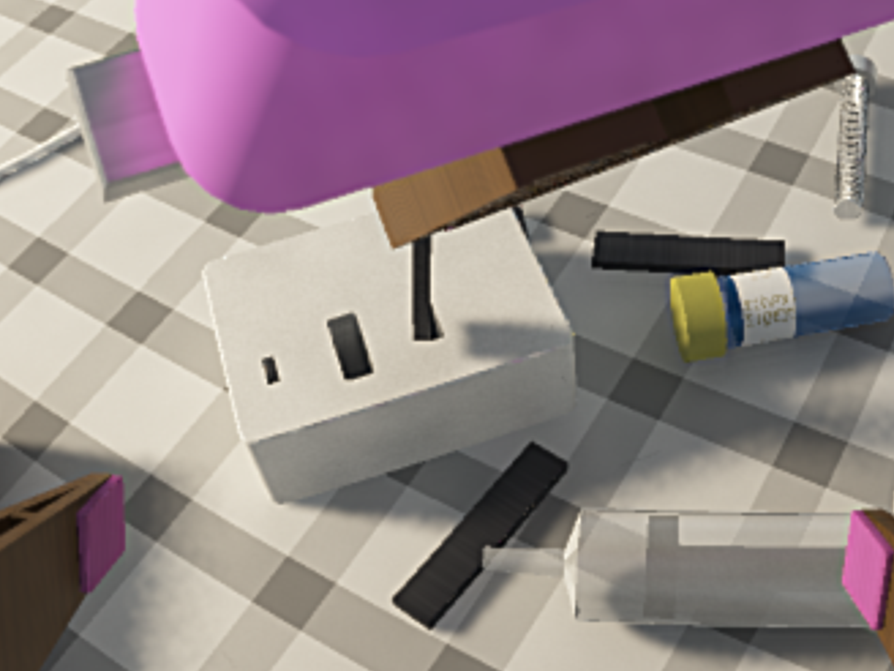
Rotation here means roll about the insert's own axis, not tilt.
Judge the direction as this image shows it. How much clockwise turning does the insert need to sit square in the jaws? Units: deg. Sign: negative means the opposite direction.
-23

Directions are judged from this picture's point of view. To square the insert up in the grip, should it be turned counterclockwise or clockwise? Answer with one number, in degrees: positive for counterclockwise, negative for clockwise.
23

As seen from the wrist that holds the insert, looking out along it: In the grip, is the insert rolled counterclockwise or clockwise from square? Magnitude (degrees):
Clockwise, 23°

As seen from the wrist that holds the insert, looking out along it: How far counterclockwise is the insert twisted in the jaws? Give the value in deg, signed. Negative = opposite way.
-23
